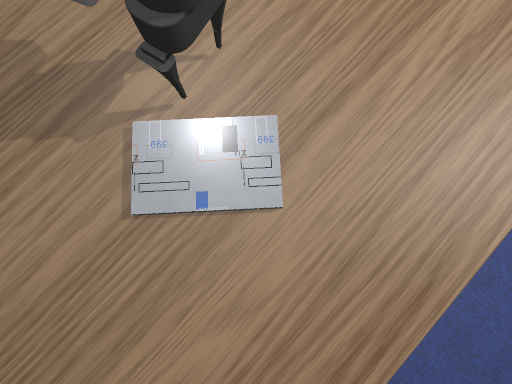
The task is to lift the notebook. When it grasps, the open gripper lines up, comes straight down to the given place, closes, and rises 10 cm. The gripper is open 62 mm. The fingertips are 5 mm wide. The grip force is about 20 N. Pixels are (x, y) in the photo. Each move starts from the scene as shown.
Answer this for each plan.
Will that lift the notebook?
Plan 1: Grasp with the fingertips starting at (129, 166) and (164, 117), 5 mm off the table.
No
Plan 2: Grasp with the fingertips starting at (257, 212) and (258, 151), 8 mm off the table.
No
